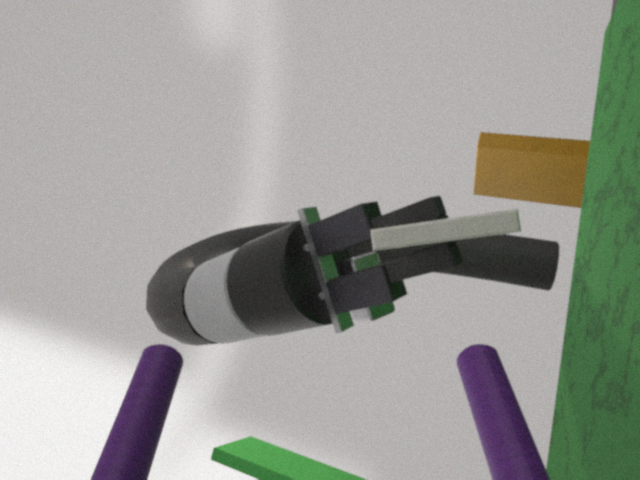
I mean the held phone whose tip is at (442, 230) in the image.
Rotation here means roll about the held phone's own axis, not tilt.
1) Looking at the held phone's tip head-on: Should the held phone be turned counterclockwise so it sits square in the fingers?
Yes
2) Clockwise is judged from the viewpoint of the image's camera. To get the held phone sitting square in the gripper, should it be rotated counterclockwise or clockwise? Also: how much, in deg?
10° counterclockwise
